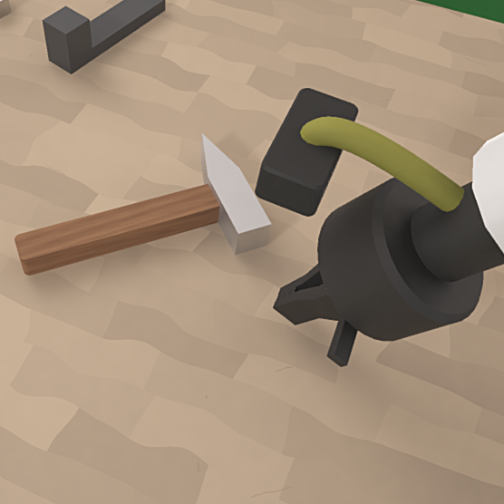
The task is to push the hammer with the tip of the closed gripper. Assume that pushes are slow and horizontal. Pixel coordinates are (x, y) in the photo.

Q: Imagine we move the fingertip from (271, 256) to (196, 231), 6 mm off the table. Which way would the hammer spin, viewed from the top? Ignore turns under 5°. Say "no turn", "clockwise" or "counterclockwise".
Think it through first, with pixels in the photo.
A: In the photo, it goes mostly left.
The center of mass is at (221, 201). Projected to the push's height, it's at (220, 207).
The push's line passes below the center of mass.
Pushing left, below the center of mass, turns it clockwise.
Answer: clockwise
